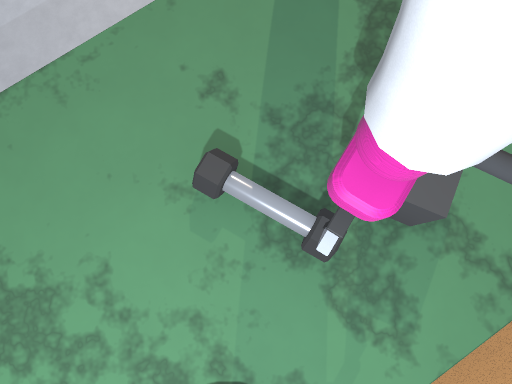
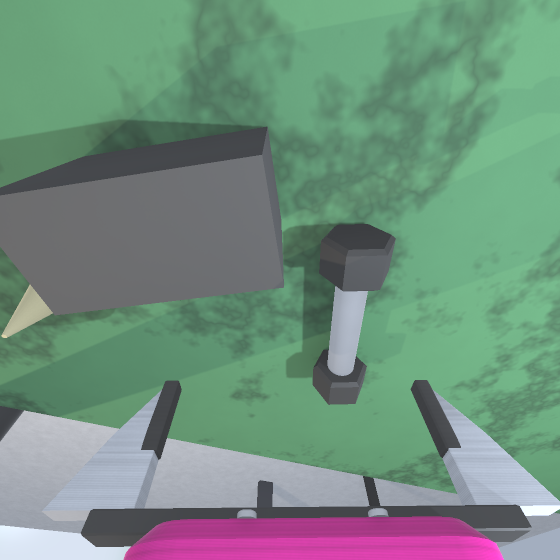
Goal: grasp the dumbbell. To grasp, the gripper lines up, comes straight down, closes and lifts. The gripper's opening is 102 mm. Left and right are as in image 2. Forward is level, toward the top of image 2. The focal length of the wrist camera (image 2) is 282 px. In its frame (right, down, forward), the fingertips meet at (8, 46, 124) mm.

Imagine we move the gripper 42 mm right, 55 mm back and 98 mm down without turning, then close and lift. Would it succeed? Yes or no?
Yes

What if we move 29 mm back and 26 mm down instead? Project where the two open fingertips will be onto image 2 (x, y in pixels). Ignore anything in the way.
(203, 376) and (381, 376)

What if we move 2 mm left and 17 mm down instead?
(186, 355) and (394, 355)
